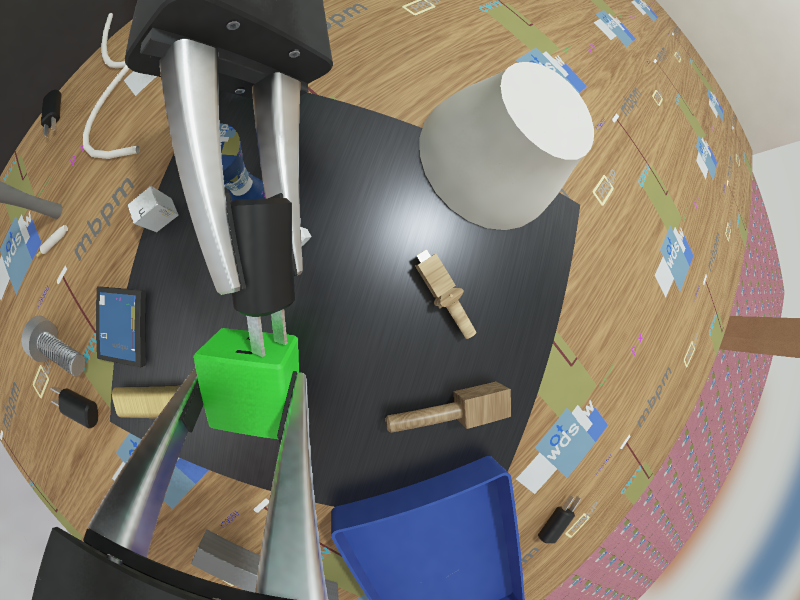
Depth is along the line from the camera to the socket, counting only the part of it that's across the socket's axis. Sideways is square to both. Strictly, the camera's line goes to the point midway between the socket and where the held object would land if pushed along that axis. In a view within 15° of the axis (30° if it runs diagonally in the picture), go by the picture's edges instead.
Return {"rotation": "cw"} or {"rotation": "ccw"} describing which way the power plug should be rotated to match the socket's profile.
{"rotation": "ccw"}

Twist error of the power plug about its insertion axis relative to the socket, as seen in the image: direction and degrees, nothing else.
clockwise 28.2°

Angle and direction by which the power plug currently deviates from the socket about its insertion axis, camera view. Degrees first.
28.2° clockwise

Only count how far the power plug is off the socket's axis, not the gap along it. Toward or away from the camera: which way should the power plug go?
Away from the camera

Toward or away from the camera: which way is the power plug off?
Toward the camera

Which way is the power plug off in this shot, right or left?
It's off to the right.

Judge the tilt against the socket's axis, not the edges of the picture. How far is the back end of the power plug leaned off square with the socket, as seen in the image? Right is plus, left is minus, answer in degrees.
-3.2°
